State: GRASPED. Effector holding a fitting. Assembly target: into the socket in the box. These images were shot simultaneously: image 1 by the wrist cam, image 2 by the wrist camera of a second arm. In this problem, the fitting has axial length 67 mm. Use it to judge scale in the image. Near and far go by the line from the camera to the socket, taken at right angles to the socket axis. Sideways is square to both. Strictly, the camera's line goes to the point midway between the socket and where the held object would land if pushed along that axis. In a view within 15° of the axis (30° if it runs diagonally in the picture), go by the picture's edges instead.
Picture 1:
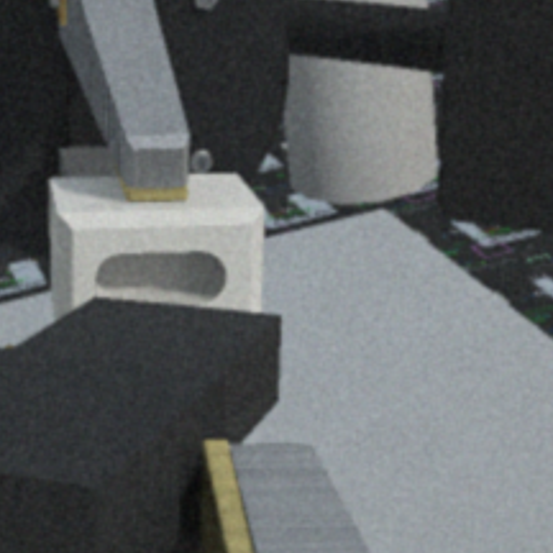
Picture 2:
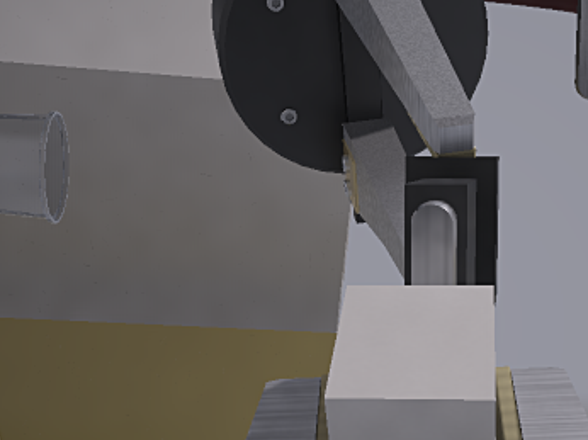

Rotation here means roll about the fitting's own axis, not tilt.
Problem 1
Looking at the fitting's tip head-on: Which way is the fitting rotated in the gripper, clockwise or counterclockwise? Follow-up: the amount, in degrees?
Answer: counterclockwise, 1°
